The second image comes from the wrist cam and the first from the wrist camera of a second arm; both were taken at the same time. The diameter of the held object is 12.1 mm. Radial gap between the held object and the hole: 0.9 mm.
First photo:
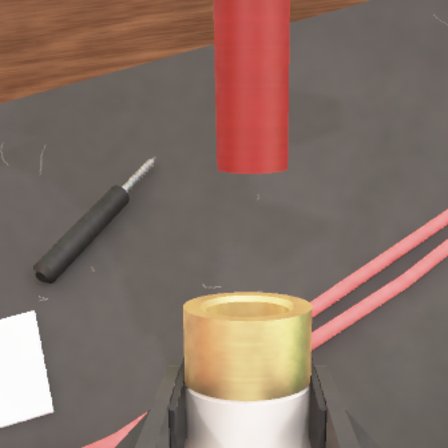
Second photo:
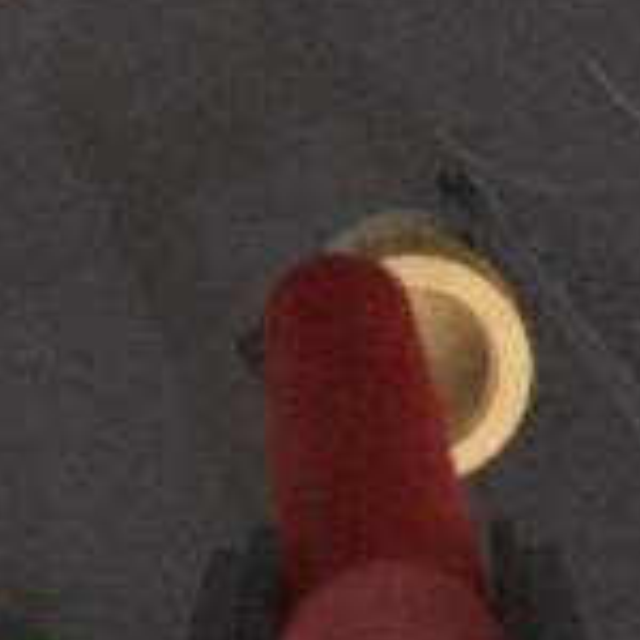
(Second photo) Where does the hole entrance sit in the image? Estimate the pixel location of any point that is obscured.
x=412, y=372
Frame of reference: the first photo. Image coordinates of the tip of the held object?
x=252, y=168
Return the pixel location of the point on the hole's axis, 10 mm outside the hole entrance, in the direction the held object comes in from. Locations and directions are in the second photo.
x=415, y=401
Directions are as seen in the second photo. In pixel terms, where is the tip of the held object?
x=339, y=326
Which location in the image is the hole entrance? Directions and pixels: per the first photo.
x=247, y=305
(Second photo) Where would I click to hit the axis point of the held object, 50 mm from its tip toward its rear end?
x=381, y=601
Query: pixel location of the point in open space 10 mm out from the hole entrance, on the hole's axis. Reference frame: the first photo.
x=247, y=244
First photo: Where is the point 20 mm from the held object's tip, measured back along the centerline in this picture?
x=251, y=41
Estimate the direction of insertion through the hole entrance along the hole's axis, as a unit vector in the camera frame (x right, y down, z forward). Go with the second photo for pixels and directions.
[0.00, -0.26, 0.97]
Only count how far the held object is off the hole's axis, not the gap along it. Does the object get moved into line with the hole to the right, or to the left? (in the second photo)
right
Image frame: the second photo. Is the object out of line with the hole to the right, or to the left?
left
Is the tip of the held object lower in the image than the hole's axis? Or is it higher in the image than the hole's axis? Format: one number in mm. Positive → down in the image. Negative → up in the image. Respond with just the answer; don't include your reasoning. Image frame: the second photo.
-9.2
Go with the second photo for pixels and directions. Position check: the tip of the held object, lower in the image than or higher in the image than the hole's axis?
higher
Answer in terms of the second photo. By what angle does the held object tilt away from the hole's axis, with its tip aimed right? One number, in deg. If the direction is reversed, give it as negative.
-3.6
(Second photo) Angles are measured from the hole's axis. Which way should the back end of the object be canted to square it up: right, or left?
It should be canted left.
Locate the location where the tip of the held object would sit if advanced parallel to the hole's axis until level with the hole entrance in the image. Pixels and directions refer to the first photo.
x=252, y=291
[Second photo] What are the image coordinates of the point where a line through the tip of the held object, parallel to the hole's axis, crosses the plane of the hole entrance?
x=342, y=271
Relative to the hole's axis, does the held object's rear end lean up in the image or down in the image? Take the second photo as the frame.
down
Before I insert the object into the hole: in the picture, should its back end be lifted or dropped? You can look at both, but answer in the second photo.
Lifted
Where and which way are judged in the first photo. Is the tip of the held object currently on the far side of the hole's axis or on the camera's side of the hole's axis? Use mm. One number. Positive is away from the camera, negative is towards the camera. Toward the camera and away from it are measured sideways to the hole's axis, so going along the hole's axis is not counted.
+11.1
